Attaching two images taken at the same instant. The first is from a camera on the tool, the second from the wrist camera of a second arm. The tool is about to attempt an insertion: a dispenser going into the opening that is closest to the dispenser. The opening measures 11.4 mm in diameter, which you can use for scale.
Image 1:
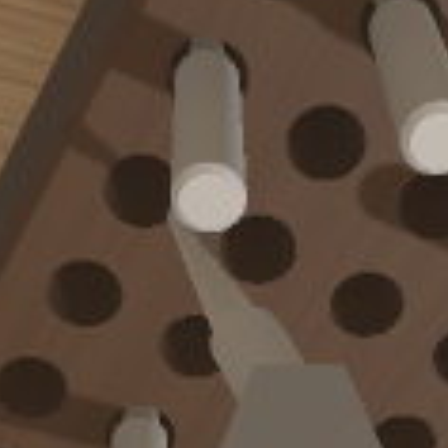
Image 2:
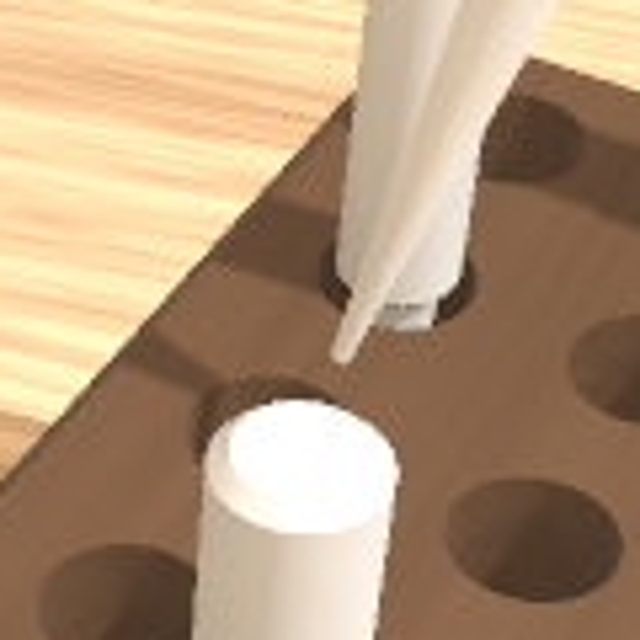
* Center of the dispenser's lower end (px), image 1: (170, 214)
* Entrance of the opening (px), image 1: (142, 191)
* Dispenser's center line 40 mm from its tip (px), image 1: (253, 352)
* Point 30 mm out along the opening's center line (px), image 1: (134, 294)
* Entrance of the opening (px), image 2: (269, 432)
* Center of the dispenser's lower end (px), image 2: (339, 357)
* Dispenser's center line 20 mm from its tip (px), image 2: (456, 108)
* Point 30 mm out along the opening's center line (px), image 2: (305, 57)
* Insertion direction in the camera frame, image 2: [0.03, 0.68, 0.73]
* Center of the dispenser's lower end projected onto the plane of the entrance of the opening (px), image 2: (330, 436)
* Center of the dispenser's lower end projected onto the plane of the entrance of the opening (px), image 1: (171, 192)
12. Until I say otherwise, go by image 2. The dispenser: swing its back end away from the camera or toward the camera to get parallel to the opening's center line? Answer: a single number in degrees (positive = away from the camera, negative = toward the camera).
-3
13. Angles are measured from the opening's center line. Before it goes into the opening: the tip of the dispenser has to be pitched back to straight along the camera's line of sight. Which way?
Away from the lens
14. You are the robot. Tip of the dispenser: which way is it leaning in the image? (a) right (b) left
b
